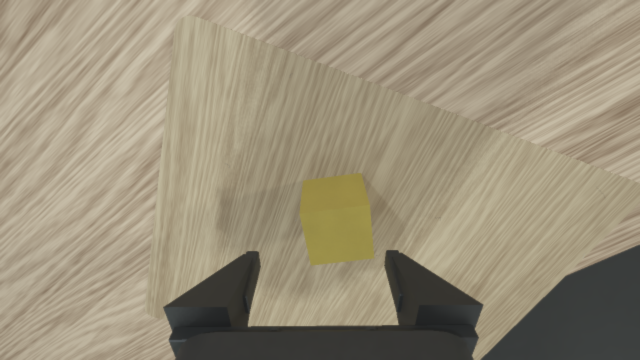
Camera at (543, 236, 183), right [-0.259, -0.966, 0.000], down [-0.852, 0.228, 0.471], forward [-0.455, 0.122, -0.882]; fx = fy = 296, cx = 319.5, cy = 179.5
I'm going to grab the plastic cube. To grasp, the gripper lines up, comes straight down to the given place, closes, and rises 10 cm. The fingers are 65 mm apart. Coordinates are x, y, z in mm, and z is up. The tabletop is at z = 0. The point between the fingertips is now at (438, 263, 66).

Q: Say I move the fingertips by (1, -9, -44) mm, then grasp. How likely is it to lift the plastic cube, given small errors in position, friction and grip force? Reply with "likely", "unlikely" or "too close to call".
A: likely

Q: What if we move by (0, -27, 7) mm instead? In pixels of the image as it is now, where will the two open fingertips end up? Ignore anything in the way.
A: (310, 258) and (443, 257)

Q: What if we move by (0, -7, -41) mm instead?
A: (282, 211) and (383, 210)

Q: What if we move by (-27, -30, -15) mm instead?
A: (328, 264) and (438, 263)

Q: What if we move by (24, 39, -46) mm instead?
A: (201, 193) and (303, 192)

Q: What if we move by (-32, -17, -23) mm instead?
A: (309, 264) and (412, 263)

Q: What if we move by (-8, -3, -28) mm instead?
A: (278, 235) and (383, 234)

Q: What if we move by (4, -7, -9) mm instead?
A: (272, 239) and (392, 238)

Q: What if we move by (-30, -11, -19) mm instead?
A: (298, 269) and (403, 268)
